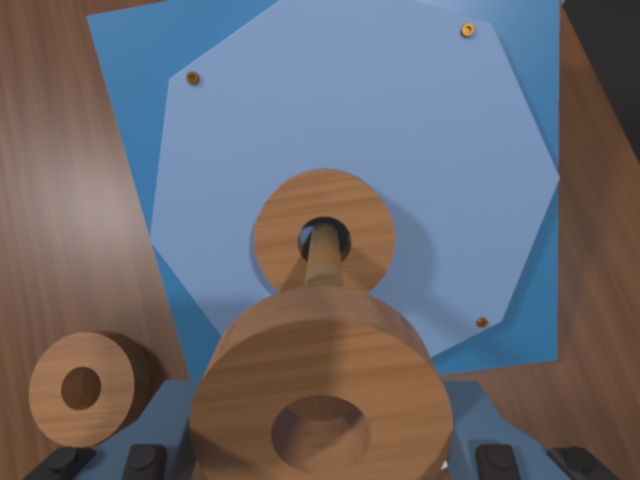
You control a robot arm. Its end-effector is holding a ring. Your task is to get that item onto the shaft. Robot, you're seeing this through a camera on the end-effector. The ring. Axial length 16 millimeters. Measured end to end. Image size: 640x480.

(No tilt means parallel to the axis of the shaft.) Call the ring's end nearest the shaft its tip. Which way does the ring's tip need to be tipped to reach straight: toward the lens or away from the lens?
Away from the lens, by 3°.

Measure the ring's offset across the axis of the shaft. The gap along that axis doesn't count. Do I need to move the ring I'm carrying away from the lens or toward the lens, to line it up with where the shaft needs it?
I need to move it toward the lens.
